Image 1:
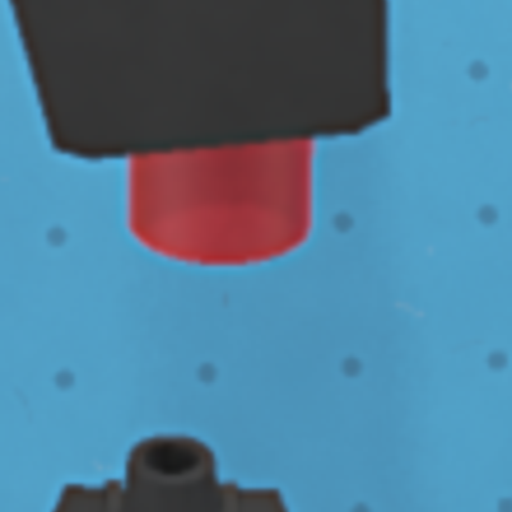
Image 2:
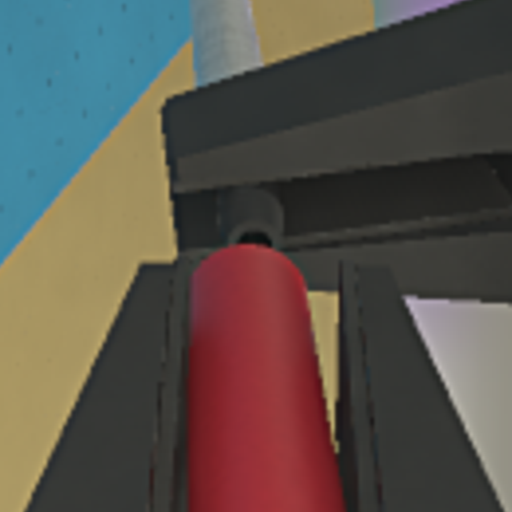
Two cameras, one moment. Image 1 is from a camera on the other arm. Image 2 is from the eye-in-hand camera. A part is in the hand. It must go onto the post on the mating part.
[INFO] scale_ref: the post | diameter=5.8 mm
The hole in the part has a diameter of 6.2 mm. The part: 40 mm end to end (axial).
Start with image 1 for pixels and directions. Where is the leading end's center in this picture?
(219, 228)

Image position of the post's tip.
(171, 458)

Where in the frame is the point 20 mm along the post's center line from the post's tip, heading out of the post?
(172, 95)

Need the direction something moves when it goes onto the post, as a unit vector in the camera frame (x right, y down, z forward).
[0.01, 0.95, 0.31]

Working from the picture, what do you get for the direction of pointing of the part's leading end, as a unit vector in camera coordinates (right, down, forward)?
[0.01, 0.96, 0.29]

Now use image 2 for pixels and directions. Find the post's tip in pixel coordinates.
(254, 245)

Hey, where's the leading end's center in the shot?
(246, 298)

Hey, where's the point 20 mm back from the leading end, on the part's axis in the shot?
(262, 468)

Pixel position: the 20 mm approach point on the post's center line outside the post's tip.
(274, 381)

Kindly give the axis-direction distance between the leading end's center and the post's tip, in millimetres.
12.5 mm

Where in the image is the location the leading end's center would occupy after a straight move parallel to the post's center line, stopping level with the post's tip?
(236, 221)

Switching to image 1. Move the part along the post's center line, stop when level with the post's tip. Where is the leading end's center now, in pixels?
(216, 445)

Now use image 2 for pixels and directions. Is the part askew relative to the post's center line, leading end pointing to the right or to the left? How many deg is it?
right, 1 degree

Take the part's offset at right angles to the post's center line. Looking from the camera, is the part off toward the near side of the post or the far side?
Near side

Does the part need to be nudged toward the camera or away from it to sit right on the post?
Away from it
